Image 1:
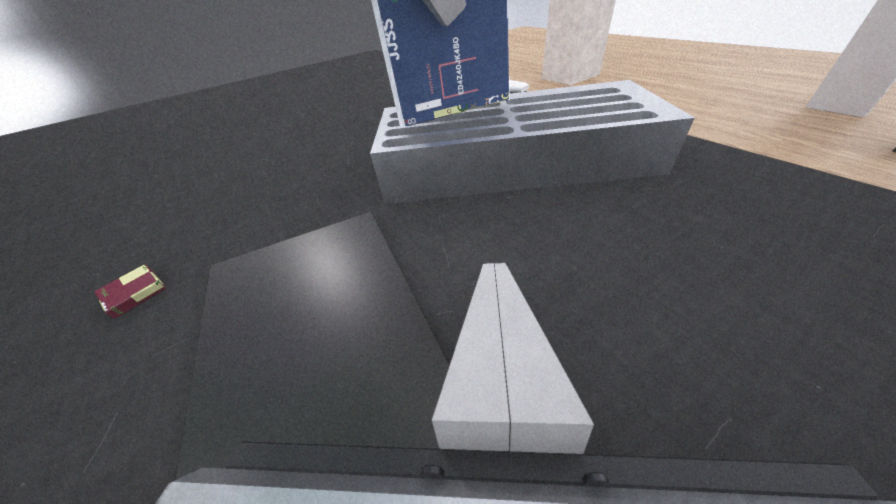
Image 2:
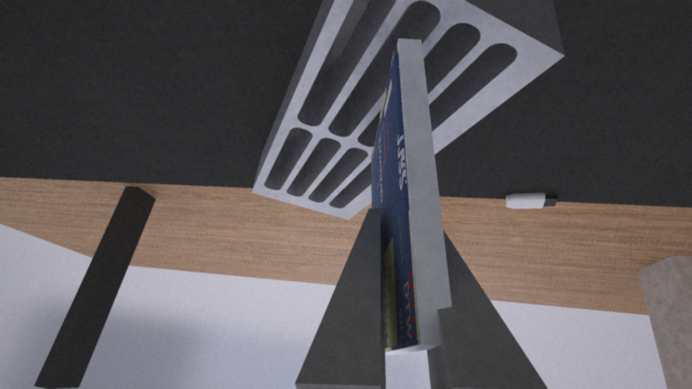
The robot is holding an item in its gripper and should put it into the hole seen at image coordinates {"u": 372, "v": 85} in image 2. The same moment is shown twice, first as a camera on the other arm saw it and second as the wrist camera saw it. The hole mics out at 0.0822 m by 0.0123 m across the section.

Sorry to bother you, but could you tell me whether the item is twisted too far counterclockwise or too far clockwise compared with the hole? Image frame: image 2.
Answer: Counterclockwise
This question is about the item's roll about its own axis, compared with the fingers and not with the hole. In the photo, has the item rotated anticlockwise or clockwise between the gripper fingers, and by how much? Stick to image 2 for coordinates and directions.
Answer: It has rotated 10° clockwise between the fingers.
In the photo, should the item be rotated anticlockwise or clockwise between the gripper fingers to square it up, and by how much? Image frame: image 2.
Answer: It should be rotated 10° anticlockwise between the fingers.
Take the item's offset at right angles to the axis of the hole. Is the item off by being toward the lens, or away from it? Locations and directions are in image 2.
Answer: Away from the lens, 13.2 mm.
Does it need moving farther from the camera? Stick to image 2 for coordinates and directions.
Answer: No.
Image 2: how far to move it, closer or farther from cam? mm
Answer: closer, 13.2 mm
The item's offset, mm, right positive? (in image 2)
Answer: 9.1 mm
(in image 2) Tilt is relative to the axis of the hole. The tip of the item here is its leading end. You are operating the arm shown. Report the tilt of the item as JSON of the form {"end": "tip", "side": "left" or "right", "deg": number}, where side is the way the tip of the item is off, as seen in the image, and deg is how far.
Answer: {"end": "tip", "side": "left", "deg": 6}
